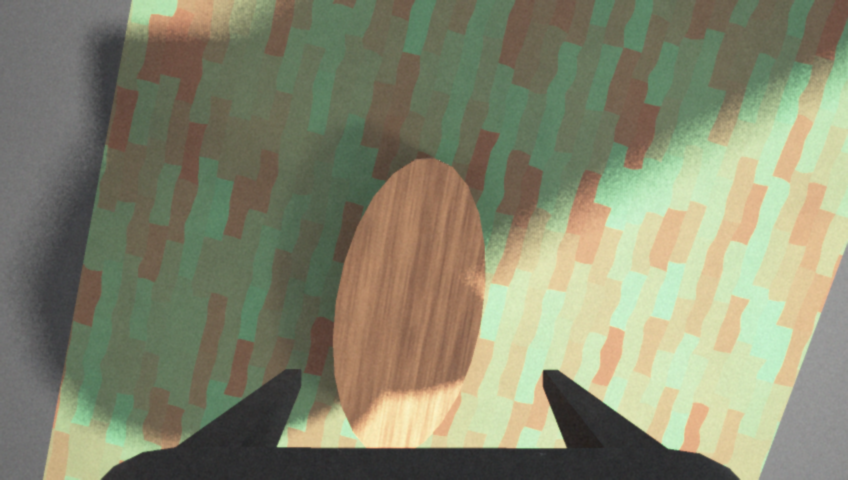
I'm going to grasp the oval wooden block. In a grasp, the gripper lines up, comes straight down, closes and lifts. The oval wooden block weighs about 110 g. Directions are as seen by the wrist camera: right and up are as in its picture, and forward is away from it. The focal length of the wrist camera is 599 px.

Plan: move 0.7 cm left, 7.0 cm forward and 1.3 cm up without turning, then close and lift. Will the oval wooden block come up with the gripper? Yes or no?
Yes

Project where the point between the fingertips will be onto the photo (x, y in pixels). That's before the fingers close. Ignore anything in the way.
(405, 305)
